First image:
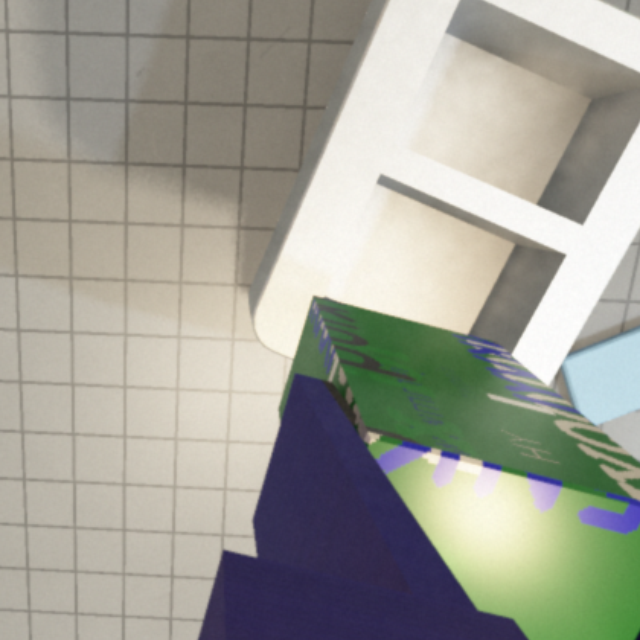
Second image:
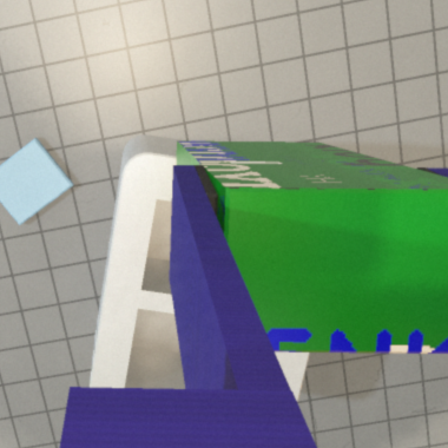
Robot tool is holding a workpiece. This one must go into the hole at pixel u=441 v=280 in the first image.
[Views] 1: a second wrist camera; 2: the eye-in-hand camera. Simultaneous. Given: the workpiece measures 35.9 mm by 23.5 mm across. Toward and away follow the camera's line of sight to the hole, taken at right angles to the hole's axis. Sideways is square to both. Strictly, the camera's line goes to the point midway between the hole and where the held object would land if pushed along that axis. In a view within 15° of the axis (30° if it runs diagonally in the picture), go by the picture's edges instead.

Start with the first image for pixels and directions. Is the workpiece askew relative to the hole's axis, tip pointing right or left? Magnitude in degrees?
right, 1°
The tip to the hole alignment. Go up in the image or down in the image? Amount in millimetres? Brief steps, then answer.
Tip at [384, 375], hole at [441, 280]
Gap along the axis ≈ 2.7 mm
Pushed straight in, it lands at [381, 372]
Its miss has a component of 92.4 px down in the image
Scale that way ≈ 5.14 px/mm
Offset = 92.4 / 5.14 = 18.0 mm
=> up, 18.0 mm
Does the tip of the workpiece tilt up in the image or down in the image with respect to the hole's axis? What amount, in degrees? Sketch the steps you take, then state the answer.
Tip at [384, 375]
50 mm back along its center line: [448, 489]
If it were straight, that would be at [460, 468]
The difference has a component of 22.4 px down in the image
At about 7.14 px/mm, that's 22.4 / 7.14 = 3.1 mm
Its rear end leans asin(3.1 / 50) = 4° that way, so its tip points up in the image
=> up, 4°
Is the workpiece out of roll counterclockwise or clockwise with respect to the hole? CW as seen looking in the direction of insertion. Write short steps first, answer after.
Across its tip, its midline runs from [365, 427] to [403, 320]
Matched to the hole, that would run from [358, 424] to [411, 323]
So it's rolled about 8° counterclockwise
=> counterclockwise
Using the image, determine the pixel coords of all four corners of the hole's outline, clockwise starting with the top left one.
[380, 172], [567, 254], [498, 379], [319, 305]
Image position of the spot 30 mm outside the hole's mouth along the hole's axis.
[495, 304]
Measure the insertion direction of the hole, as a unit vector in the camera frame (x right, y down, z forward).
[0.04, -0.31, 0.95]
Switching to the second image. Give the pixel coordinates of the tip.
[245, 186]
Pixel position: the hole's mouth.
[219, 255]
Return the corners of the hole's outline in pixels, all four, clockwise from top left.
[156, 198], [299, 220], [279, 310], [140, 290]
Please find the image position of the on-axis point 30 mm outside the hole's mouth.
[240, 304]
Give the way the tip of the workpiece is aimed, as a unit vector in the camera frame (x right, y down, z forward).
[0.01, -0.15, 0.99]
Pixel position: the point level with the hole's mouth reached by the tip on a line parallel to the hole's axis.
[243, 184]
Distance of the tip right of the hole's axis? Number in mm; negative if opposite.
15.2
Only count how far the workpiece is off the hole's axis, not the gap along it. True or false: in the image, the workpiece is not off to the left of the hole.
True
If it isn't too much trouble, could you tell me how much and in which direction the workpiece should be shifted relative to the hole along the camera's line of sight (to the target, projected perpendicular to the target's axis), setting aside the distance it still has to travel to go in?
13.9 mm away from the camera
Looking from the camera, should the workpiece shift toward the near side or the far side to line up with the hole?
Far side
